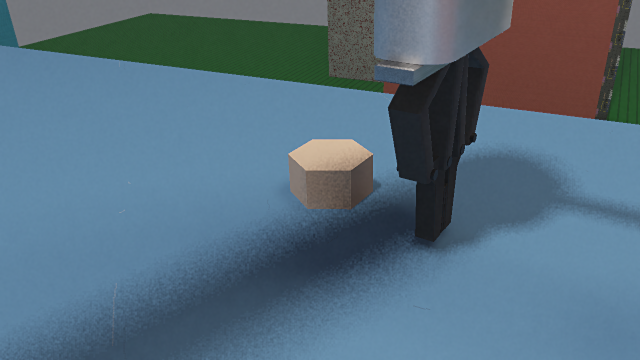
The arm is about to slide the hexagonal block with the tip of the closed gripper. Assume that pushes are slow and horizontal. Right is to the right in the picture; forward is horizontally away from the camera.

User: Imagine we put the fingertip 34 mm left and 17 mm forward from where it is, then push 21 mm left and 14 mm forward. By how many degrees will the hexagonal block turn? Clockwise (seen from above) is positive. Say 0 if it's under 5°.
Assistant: 23
